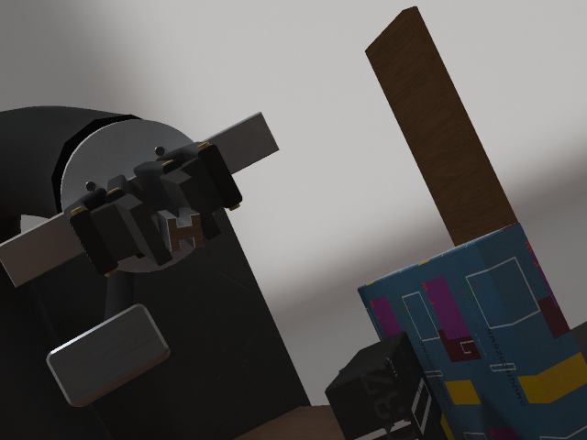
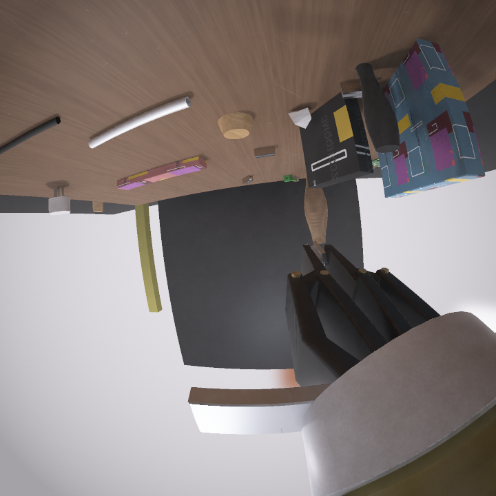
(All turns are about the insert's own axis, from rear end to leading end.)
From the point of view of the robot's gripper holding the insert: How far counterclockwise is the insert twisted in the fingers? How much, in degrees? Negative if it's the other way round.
19
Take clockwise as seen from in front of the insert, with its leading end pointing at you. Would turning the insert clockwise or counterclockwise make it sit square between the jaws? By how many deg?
19° counterclockwise
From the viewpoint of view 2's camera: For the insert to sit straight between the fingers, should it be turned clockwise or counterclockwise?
Clockwise
